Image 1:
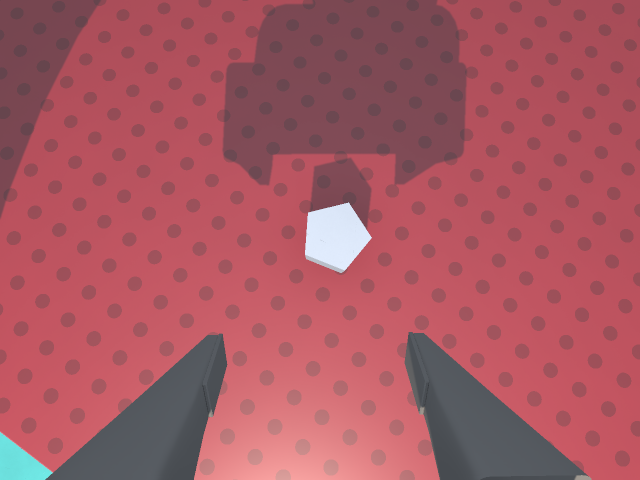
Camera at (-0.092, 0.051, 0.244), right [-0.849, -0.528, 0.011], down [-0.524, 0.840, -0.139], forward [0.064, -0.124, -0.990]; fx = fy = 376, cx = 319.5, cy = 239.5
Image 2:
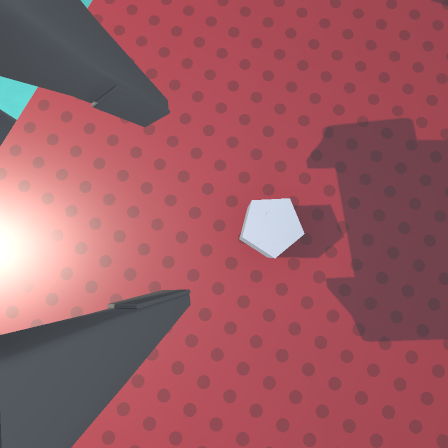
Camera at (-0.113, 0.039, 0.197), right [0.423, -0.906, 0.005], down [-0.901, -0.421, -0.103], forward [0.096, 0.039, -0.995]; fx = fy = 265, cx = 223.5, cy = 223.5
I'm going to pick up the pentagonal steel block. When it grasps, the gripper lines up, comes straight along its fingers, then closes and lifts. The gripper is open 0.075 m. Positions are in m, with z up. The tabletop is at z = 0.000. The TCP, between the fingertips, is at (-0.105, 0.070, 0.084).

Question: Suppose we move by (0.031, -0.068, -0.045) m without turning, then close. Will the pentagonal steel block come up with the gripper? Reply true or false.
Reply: false

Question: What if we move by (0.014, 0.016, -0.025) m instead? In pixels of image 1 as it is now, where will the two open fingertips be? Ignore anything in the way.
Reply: (193, 355) and (350, 353)

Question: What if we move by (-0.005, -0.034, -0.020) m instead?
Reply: (284, 286) and (441, 285)

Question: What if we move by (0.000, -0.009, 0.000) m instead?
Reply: (237, 330) and (416, 328)
